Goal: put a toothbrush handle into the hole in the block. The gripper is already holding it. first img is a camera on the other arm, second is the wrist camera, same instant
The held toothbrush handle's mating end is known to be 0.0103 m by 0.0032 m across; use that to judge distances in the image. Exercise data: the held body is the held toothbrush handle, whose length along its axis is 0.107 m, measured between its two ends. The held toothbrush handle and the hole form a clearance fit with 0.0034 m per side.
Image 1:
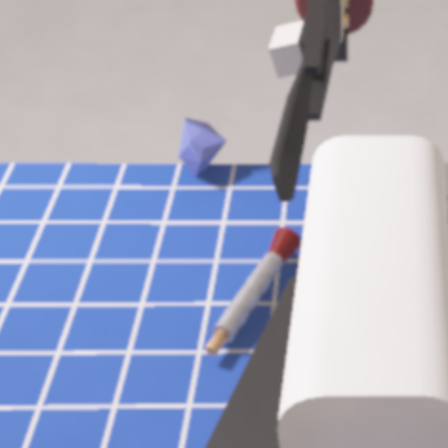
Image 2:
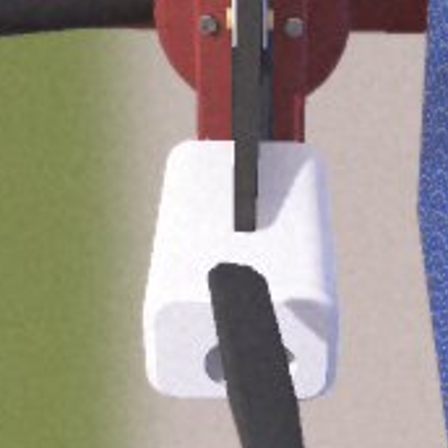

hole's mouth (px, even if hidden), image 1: x=394, y=214
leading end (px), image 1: x=279, y=188
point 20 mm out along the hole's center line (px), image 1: x=394, y=161
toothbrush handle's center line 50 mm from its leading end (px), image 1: x=300, y=99
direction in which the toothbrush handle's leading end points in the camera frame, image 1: [0.02, 0.52, -0.85]
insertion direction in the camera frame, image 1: [0.02, 0.62, -0.78]
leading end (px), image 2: x=234, y=268
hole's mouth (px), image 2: x=250, y=364
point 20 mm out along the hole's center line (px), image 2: x=249, y=428
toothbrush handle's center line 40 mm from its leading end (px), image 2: x=263, y=400
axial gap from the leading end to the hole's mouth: 6 mm
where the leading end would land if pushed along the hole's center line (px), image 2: x=235, y=252
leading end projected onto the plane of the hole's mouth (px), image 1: x=276, y=205

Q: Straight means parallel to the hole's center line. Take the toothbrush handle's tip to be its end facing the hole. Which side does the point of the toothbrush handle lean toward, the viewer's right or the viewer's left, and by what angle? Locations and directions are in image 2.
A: The viewer's left, 7°

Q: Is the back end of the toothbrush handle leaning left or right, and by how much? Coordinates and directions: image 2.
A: Right, 7°

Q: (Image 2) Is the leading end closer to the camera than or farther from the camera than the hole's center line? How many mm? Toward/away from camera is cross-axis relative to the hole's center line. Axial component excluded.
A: closer, 23 mm

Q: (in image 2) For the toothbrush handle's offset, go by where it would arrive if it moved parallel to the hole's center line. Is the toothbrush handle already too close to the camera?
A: Yes

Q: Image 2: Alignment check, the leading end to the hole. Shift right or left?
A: right

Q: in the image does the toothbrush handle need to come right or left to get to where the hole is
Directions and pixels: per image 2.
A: right

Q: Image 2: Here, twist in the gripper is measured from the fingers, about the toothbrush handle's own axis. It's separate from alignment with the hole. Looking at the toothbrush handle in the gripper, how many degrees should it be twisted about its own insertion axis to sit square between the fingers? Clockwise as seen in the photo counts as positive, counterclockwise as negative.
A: -15°

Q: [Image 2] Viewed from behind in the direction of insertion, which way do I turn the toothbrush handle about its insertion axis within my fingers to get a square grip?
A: Anticlockwise

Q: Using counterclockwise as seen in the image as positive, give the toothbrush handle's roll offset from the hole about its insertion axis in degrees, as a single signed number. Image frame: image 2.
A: -13

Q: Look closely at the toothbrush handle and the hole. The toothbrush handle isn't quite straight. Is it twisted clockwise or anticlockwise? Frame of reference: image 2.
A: clockwise

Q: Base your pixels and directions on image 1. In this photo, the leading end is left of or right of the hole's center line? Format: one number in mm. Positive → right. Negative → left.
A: -23

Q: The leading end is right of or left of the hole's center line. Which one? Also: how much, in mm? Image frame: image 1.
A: left, 23 mm
